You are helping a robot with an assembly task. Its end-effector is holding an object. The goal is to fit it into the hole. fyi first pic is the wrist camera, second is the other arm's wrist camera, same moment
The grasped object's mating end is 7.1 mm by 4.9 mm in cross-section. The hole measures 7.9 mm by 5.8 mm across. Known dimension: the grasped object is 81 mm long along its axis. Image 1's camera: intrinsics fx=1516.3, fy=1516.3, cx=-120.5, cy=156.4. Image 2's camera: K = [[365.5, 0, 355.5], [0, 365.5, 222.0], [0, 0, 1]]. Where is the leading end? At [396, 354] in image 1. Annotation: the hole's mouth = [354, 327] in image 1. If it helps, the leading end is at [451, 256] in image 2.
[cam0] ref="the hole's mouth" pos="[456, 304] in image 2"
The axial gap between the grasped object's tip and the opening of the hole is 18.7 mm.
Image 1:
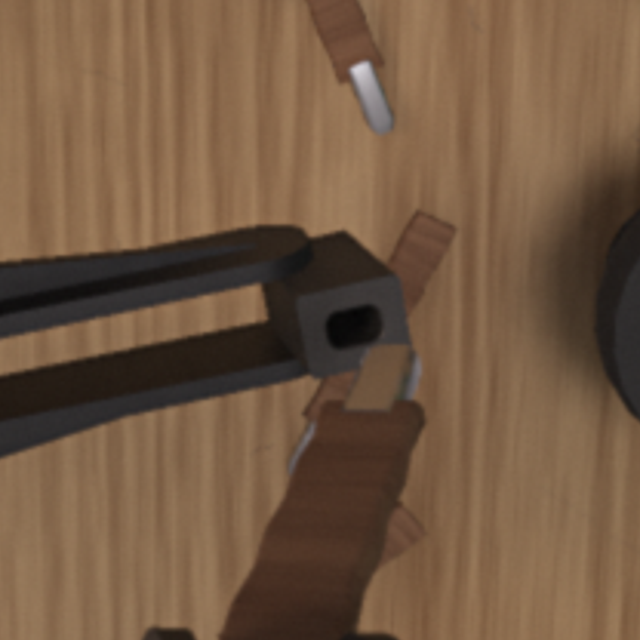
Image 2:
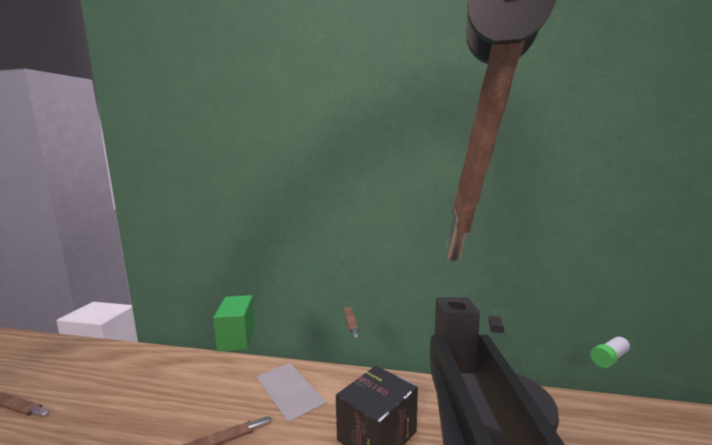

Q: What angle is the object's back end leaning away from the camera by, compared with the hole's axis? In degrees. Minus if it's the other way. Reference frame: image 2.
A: -27.5

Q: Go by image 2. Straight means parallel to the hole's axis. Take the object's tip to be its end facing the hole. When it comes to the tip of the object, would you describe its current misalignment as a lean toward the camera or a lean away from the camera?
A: Away

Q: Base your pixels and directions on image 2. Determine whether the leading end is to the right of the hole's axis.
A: No

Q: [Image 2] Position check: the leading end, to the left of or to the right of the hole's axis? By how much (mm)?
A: Left, 2.8 mm

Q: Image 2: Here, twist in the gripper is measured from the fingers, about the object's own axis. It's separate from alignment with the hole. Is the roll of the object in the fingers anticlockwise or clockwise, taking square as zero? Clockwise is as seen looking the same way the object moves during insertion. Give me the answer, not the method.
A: Anticlockwise

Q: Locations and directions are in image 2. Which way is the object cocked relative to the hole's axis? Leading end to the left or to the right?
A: Left

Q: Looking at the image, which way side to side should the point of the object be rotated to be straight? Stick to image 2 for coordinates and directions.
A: Right
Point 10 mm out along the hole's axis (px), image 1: [377, 351]
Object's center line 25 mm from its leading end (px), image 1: [359, 448]
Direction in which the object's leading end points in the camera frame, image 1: [0.45, -0.33, 0.83]
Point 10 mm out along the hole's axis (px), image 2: [458, 279]
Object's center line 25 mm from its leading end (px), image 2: [465, 201]
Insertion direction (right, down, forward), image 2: [0.00, 0.99, 0.17]
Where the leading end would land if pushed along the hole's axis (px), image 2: [449, 304]
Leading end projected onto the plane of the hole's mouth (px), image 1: [351, 309]

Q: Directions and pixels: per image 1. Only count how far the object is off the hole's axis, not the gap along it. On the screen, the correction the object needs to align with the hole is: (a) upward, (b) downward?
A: (b) downward

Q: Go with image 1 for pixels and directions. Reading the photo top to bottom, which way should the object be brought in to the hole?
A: Toward the bottom

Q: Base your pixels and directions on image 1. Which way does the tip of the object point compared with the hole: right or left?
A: Right

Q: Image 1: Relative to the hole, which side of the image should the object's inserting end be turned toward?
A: Left
